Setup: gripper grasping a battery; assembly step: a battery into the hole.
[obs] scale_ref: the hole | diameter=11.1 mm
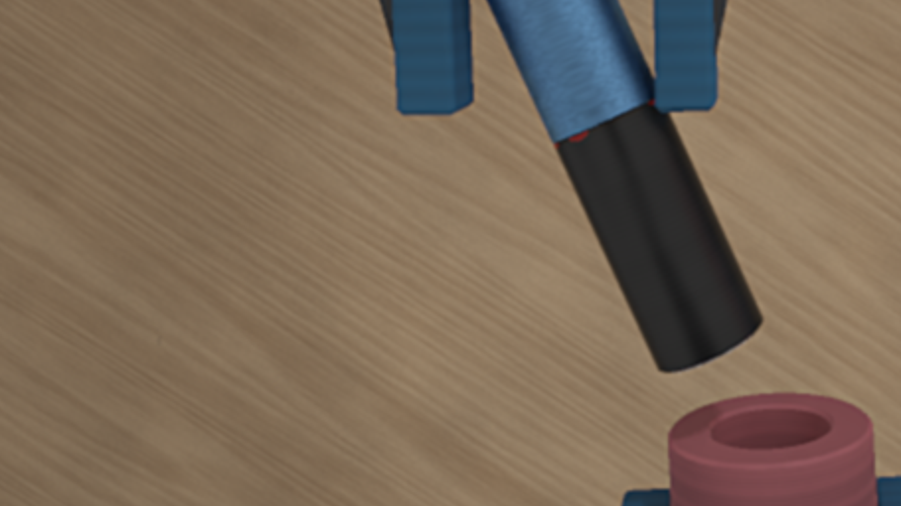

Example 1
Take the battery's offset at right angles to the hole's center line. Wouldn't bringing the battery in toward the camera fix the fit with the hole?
No
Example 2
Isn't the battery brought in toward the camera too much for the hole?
Yes
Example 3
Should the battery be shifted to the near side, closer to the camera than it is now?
No
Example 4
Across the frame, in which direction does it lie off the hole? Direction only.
left
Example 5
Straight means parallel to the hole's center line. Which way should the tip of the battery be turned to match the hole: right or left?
Left
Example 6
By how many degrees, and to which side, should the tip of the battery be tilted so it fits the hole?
21° to the left
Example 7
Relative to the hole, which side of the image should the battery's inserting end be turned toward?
Left
